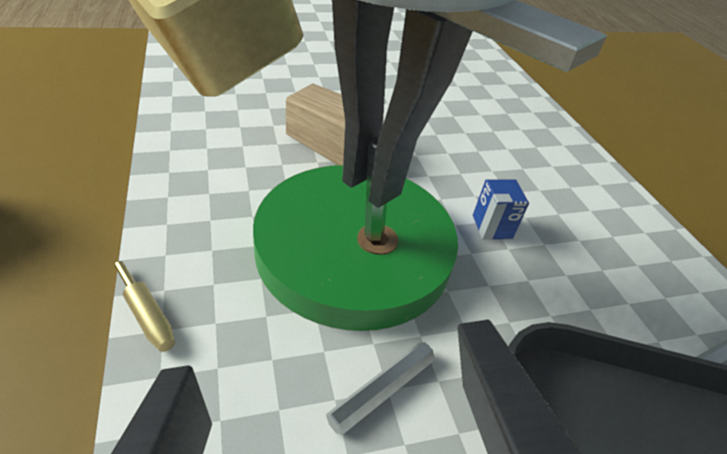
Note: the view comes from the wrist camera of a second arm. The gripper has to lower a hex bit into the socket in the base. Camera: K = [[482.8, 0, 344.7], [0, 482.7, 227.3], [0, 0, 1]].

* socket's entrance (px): (378, 238)
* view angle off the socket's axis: 45.5 degrees
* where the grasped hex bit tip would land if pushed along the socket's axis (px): (374, 237)
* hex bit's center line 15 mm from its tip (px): (375, 209)
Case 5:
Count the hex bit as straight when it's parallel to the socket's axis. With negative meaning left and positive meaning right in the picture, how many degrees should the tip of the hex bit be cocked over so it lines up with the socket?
-5.0°
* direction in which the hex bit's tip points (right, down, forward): [-0.01, 0.76, 0.65]
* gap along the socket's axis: 0.0012 m
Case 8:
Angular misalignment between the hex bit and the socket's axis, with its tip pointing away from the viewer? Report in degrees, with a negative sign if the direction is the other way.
-2.6
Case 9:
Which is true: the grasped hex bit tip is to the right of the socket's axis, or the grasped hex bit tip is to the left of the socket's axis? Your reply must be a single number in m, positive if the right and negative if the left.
-0.0019
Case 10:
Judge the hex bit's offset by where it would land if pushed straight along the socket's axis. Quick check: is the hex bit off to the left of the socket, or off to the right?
It's off to the left.
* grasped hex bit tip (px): (374, 235)
